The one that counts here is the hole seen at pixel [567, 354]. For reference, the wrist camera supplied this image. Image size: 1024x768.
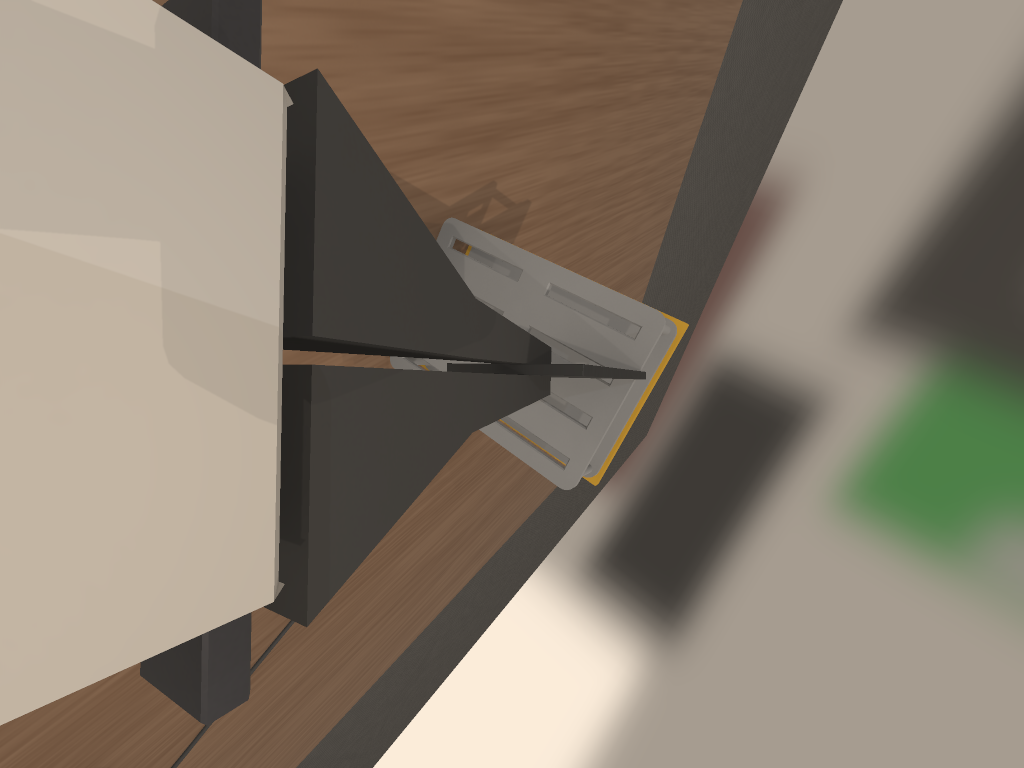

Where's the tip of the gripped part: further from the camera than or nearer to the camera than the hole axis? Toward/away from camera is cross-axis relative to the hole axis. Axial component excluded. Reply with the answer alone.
nearer

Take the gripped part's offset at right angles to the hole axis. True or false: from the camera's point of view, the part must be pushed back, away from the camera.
True

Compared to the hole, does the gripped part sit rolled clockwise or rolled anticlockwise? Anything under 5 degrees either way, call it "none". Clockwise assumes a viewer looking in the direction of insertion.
anticlockwise

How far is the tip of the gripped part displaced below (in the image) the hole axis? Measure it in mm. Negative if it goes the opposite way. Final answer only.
8.3

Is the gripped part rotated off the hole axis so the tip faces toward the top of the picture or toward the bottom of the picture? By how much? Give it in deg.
0 degrees
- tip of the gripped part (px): [593, 374]
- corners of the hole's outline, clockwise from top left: [529, 326], [615, 373], [609, 384], [524, 336]
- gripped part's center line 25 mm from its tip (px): [574, 373]
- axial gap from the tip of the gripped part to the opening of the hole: 0.2 mm
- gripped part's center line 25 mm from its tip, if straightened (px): [574, 373]
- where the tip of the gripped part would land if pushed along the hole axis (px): [593, 374]
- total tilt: 0 degrees
